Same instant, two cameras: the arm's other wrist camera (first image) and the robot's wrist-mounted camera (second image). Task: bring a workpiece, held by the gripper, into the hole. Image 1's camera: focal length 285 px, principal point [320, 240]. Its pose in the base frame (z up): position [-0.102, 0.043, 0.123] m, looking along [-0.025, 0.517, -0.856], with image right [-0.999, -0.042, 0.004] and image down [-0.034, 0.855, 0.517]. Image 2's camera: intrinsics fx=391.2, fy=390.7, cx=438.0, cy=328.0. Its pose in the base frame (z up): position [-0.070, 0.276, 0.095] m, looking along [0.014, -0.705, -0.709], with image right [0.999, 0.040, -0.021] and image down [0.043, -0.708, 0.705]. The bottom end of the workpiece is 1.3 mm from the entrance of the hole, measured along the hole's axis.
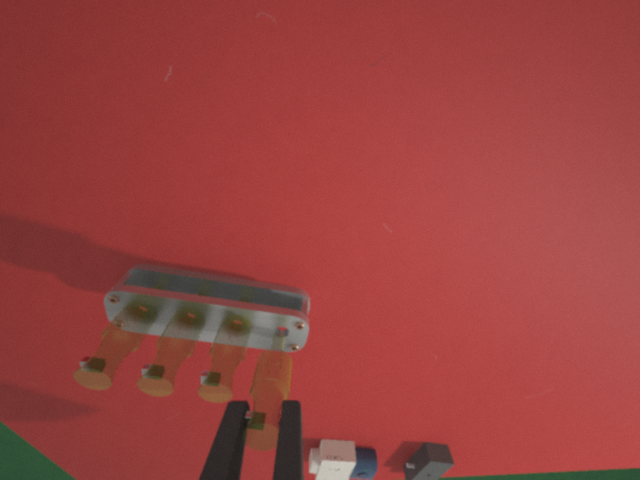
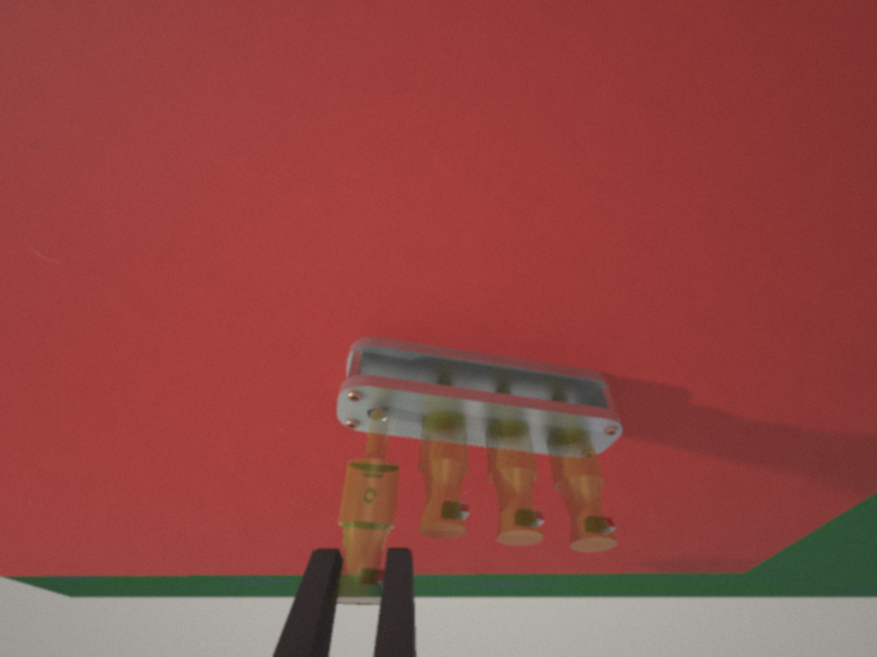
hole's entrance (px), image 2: [377, 414]
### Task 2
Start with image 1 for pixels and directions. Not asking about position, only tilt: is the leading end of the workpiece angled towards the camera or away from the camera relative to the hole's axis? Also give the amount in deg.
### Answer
away, 11 degrees
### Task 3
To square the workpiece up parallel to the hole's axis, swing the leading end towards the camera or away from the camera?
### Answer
towards
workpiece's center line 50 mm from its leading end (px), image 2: [357, 594]
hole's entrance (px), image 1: [281, 331]
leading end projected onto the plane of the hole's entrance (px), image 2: [381, 410]
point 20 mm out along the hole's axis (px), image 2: [368, 471]
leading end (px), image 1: [278, 337]
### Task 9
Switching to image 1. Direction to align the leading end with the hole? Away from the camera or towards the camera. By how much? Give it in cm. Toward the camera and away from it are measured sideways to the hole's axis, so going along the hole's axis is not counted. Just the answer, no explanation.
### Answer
towards, 0.30 cm
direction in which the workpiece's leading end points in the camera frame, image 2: [0.04, -0.83, 0.56]
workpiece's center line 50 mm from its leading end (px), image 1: [263, 431]
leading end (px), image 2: [380, 413]
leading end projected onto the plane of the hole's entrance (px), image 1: [279, 335]
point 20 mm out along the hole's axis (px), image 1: [277, 366]
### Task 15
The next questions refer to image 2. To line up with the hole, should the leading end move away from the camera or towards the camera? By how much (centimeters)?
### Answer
away, 0.30 cm
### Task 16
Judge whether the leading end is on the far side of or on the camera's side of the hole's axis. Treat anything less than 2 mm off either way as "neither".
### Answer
camera's side
